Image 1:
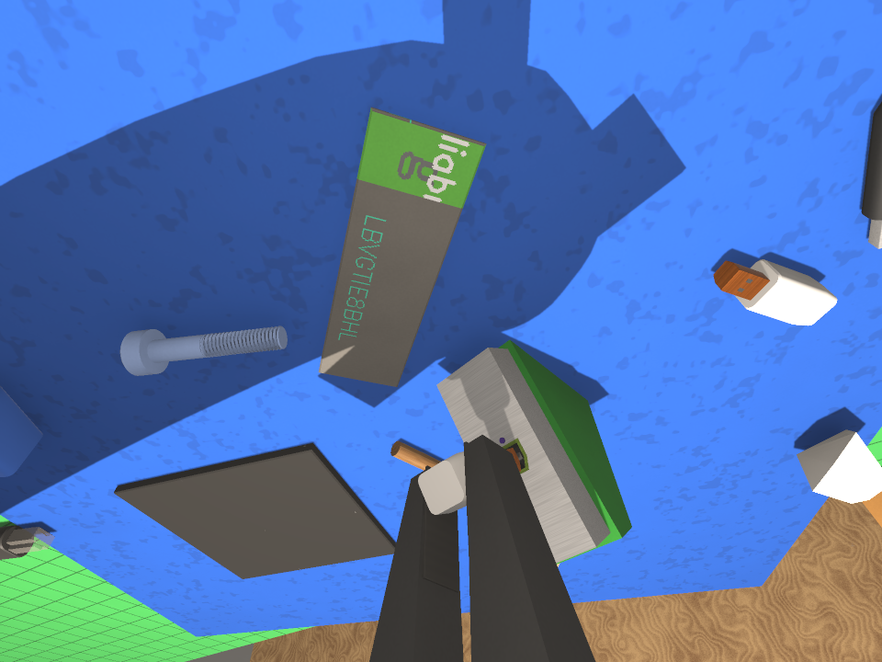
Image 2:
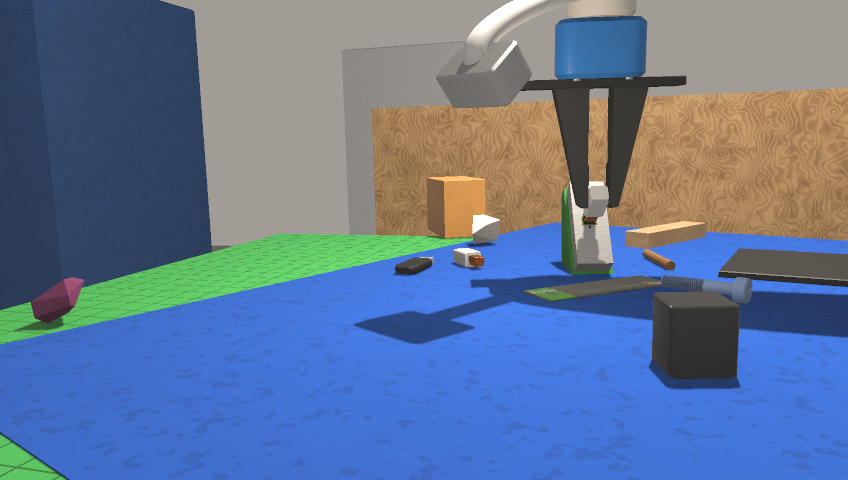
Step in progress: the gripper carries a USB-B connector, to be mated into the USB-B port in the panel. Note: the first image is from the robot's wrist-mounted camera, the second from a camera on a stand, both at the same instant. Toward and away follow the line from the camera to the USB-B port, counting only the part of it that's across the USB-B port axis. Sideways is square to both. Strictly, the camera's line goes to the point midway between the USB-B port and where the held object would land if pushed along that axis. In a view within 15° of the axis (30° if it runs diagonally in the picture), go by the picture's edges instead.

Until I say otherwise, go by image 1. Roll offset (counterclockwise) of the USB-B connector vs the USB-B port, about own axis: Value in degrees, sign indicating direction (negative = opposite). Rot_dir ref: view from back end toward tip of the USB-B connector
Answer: 0
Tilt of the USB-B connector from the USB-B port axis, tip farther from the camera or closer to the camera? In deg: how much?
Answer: 0 degrees
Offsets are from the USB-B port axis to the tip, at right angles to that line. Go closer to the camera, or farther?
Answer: Closer.
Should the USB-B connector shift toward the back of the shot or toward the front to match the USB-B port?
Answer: Toward the front
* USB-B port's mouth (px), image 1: (512, 459)
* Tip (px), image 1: (509, 463)
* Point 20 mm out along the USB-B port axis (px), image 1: (479, 470)
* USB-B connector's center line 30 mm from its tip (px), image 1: (456, 482)
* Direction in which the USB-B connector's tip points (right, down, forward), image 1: [0.58, 0.07, 0.81]
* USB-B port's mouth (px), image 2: (588, 219)
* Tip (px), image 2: (590, 217)
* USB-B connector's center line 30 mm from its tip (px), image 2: (597, 197)
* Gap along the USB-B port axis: 1.7 mm
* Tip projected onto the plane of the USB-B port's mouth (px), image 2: (589, 218)
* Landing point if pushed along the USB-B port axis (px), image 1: (511, 462)
